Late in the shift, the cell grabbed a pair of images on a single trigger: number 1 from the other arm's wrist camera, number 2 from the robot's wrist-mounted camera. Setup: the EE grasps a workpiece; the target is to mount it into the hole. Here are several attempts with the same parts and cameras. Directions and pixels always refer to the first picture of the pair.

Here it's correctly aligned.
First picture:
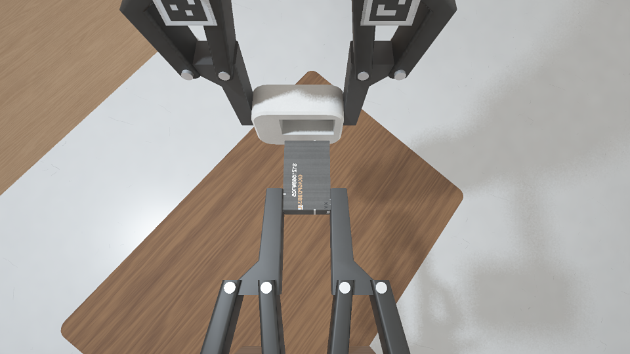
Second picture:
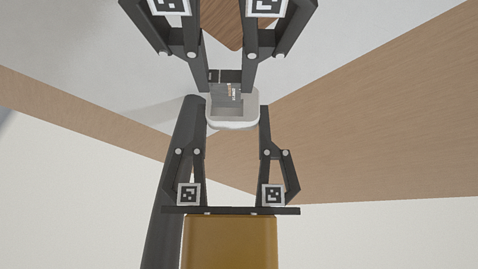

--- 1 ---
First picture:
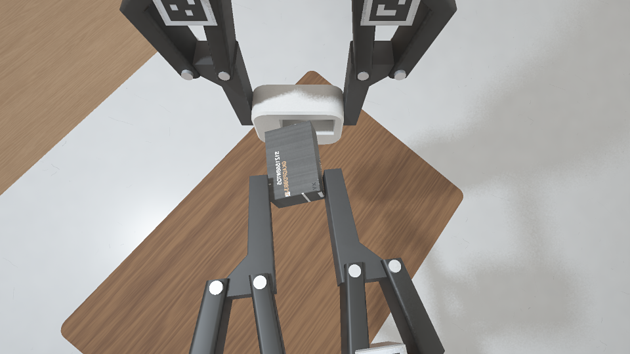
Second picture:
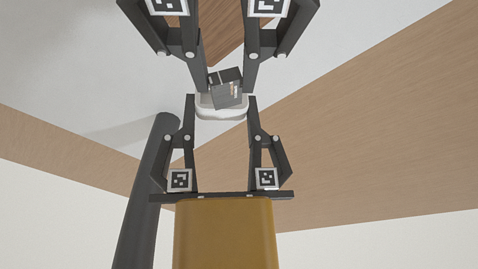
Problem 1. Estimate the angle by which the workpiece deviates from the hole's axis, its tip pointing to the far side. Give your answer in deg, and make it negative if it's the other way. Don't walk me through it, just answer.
7.5
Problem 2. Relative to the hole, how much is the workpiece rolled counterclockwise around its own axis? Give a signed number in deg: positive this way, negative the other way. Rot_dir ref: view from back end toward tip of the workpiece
14.3
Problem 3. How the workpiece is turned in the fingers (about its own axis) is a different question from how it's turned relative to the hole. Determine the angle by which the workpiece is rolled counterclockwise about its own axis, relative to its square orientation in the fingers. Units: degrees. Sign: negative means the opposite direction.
18.0
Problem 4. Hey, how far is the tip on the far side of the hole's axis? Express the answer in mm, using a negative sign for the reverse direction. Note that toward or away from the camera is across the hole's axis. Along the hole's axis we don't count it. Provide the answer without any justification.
-11
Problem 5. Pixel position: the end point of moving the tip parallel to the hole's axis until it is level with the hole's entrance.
(291, 116)

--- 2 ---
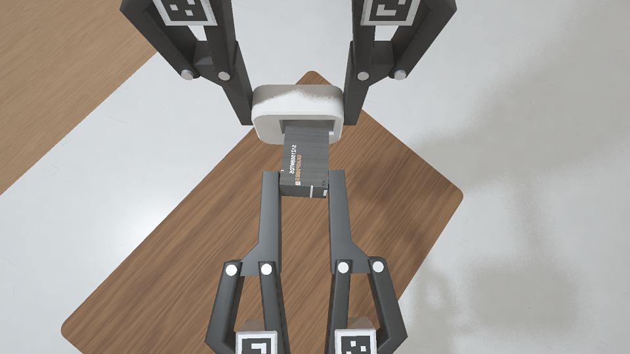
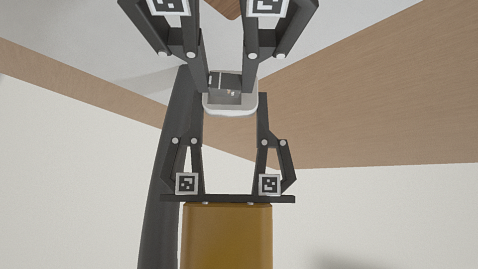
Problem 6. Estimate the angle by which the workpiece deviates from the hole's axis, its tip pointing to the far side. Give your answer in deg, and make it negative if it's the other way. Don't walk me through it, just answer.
13.4
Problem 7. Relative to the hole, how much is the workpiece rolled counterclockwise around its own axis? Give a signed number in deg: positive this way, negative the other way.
-3.4
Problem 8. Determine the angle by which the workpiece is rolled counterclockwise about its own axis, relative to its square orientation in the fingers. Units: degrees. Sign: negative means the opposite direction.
-4.1
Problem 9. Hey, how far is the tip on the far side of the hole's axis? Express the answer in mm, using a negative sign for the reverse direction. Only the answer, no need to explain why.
3
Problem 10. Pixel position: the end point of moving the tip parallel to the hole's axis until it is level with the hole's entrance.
(307, 130)
